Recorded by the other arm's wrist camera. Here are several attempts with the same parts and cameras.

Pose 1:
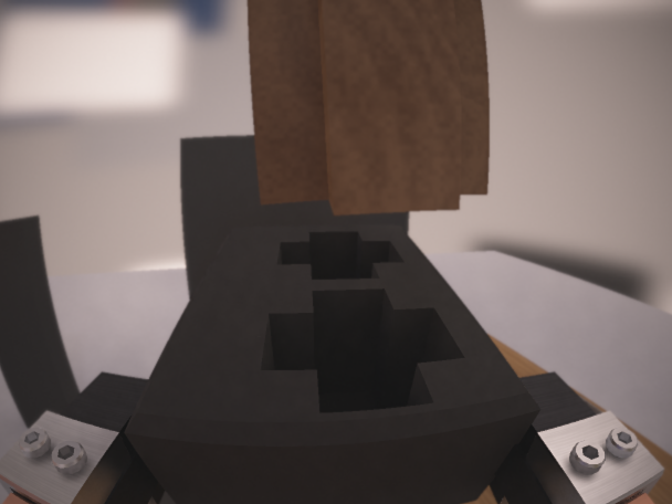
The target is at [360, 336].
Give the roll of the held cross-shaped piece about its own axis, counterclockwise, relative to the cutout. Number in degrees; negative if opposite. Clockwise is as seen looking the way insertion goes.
-1
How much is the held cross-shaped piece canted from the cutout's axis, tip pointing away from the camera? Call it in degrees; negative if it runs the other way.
-2
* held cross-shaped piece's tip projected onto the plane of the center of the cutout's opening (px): [362, 328]
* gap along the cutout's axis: 23.9 mm

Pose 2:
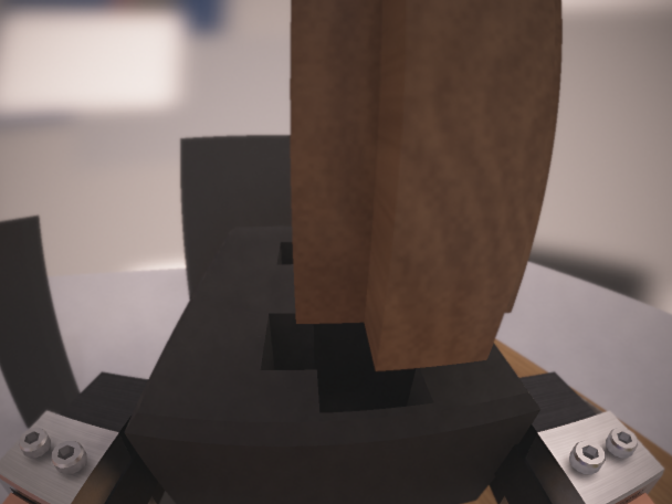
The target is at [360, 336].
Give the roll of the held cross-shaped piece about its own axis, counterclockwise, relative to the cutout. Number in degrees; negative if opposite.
-1
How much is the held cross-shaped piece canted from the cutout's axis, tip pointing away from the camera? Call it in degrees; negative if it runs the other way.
3
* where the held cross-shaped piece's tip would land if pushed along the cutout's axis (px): [393, 350]
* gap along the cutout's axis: 10.6 mm

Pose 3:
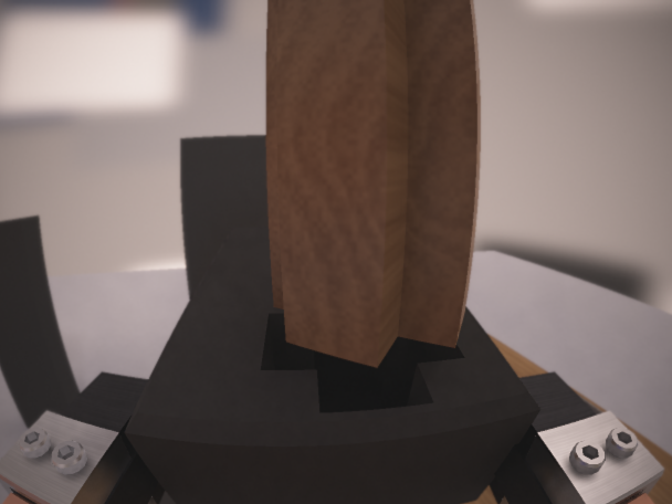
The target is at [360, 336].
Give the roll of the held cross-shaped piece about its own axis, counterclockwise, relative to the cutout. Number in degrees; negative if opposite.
-32
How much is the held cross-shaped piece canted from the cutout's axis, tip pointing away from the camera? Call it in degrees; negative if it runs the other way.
-7
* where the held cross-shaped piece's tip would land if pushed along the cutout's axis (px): [369, 331]
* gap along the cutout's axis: 4.4 mm

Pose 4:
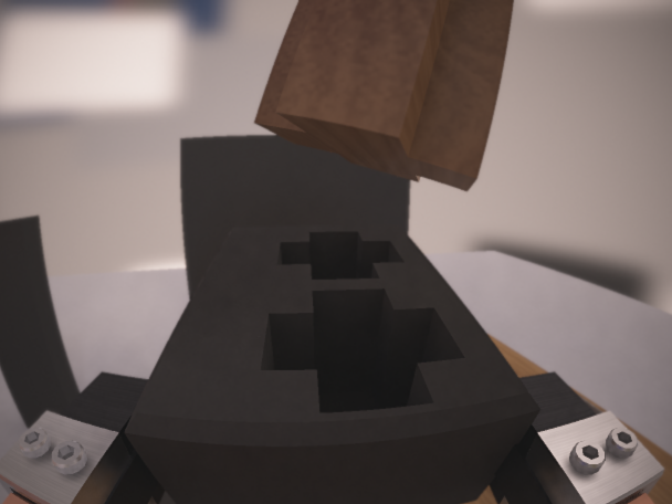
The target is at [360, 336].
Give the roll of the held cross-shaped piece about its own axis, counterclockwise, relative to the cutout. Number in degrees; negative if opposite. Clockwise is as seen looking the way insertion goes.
-26
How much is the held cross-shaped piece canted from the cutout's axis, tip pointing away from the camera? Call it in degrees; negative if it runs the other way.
-14
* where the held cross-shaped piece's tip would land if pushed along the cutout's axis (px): [357, 329]
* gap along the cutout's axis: 28.7 mm

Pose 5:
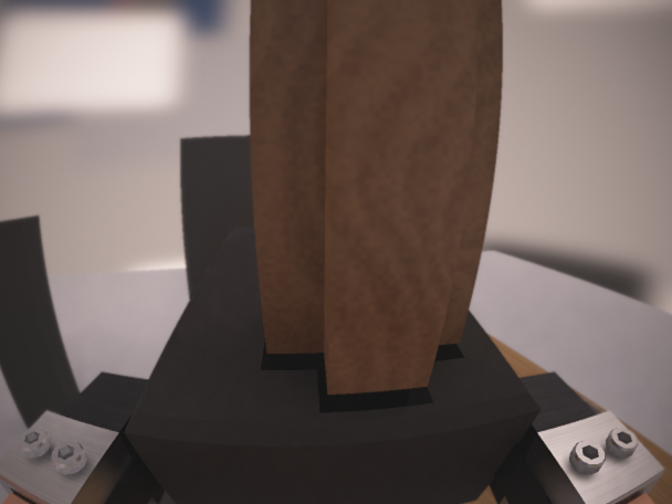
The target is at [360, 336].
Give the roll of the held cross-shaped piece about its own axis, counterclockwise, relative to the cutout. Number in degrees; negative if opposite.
0
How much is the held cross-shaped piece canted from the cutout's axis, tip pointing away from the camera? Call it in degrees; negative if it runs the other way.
0
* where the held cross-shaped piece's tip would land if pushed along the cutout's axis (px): [360, 336]
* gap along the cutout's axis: 2.3 mm

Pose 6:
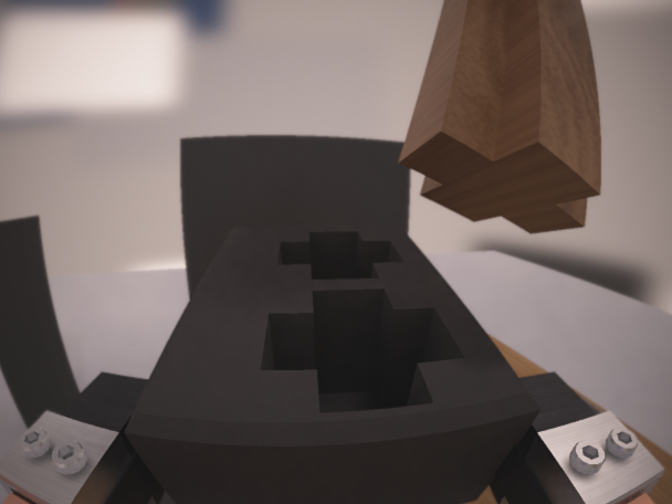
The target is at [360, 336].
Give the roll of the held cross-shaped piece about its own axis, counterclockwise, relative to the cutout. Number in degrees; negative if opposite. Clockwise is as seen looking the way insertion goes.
3
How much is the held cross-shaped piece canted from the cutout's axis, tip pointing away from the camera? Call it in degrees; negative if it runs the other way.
-34
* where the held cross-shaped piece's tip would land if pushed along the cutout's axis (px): [468, 328]
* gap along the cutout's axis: 24.6 mm

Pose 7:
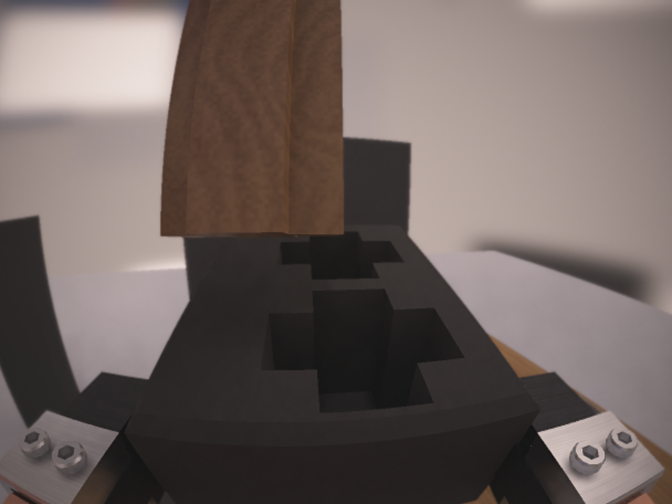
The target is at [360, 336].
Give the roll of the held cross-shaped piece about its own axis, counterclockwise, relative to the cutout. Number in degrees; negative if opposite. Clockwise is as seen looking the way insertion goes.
-2
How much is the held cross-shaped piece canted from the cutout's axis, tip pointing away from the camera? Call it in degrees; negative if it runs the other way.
-21
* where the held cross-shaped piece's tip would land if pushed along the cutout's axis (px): [260, 306]
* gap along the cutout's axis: 14.3 mm
